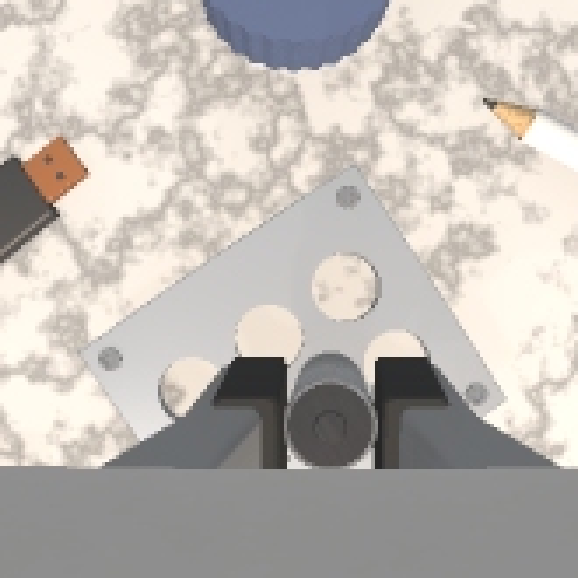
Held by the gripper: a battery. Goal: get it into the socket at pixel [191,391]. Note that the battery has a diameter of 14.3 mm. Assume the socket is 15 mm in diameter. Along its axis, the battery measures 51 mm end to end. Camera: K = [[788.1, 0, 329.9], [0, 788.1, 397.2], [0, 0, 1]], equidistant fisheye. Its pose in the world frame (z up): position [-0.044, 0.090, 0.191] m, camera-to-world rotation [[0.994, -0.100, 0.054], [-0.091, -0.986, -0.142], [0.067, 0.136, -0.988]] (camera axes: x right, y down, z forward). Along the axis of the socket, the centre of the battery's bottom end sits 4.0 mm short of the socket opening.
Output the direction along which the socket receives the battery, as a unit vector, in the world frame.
[0.00, 0.00, -1.00]
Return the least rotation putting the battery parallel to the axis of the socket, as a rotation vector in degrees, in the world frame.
[0, 4, 0]
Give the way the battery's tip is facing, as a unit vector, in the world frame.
[0.07, 0.00, -1.00]
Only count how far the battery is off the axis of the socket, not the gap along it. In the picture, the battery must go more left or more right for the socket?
More left
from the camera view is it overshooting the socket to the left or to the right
to the right
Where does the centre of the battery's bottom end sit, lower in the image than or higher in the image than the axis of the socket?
higher
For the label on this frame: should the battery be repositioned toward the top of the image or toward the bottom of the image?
Bottom
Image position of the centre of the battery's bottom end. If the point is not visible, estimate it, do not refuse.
(330, 385)
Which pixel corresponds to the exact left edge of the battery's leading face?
(296, 385)
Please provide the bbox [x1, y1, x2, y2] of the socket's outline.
[158, 357, 225, 425]
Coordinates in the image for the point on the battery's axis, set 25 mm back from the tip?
(330, 402)
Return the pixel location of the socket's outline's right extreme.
(225, 391)
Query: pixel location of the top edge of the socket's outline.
(191, 357)
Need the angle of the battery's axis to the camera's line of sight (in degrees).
7.1
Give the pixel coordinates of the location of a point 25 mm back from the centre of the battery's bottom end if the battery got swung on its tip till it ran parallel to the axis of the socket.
(339, 401)
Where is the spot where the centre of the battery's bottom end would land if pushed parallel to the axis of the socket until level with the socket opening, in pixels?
(329, 382)
